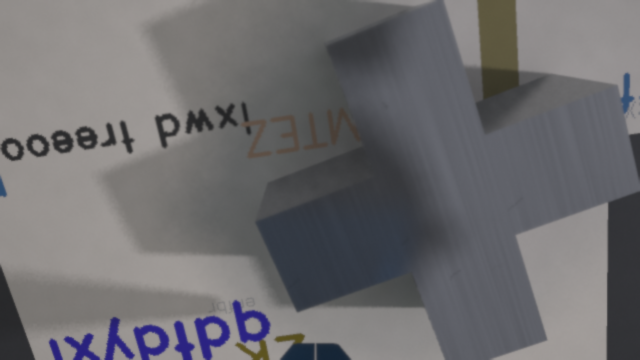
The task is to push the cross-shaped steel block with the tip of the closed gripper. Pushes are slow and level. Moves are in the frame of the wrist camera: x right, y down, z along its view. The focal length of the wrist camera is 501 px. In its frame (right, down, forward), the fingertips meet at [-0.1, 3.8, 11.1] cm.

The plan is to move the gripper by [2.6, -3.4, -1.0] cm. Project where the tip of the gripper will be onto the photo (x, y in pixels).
[442, 197]

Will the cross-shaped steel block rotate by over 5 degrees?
No.

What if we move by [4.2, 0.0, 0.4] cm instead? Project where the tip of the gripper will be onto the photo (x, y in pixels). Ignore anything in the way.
[501, 345]

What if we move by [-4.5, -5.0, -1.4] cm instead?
[81, 116]
